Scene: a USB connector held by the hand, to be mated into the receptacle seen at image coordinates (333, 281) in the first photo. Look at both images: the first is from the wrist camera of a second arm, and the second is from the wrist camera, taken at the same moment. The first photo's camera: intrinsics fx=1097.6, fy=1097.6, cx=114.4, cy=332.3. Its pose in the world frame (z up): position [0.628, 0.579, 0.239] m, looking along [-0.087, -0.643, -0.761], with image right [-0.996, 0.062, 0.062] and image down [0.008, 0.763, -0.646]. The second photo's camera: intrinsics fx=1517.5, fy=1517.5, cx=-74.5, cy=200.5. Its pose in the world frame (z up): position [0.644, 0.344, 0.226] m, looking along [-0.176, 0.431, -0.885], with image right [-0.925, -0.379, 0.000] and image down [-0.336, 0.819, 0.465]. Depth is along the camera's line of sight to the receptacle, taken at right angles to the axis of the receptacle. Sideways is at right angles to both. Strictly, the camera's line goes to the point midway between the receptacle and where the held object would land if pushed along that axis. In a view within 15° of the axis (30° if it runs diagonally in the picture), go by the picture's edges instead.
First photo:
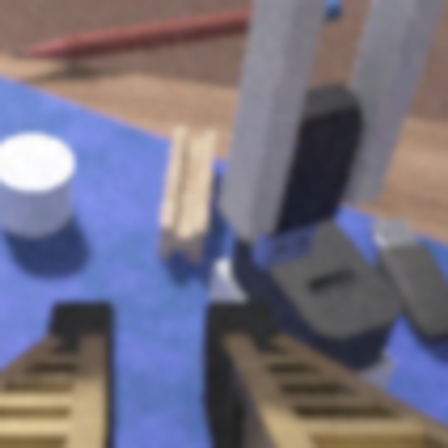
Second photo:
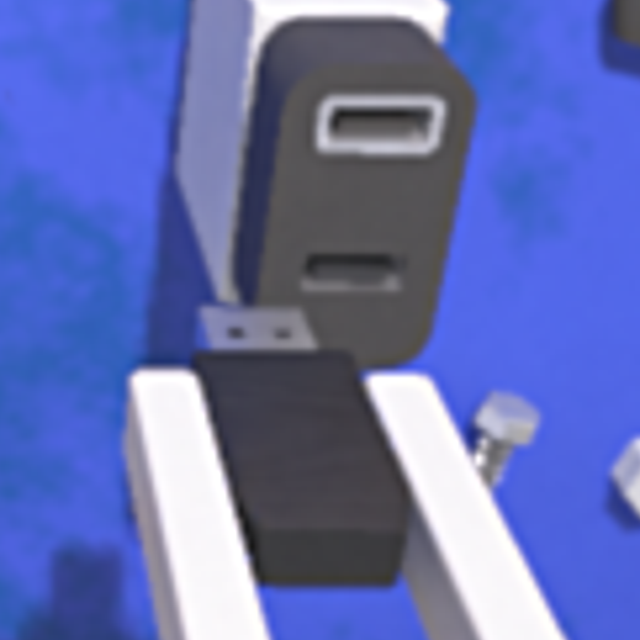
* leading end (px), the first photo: [281, 256]
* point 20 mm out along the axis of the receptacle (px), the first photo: [354, 217]
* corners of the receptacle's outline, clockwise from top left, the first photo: [303, 281], [351, 266], [363, 281], [316, 297]
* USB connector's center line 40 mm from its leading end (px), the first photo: [320, 105]
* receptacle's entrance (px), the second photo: [354, 272]
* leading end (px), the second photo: [247, 323]
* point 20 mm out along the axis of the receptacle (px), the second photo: [398, 361]
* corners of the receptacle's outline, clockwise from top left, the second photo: [306, 254], [408, 255], [401, 291], [301, 290]
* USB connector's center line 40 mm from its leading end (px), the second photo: [326, 550]
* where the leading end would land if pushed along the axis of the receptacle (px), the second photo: [227, 265]
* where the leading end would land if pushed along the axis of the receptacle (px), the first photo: [270, 298]

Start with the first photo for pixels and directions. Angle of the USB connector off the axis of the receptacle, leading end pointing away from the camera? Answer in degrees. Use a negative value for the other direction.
0.0

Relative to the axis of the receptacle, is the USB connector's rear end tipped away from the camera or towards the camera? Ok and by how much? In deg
0.0 degrees

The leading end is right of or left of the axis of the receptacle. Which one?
left

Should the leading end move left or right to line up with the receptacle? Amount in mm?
right, 12.4 mm

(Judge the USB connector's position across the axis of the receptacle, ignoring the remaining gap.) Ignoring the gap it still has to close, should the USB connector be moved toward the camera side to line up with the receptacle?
No

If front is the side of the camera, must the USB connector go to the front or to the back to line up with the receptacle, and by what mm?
To the back, 10.4 mm.
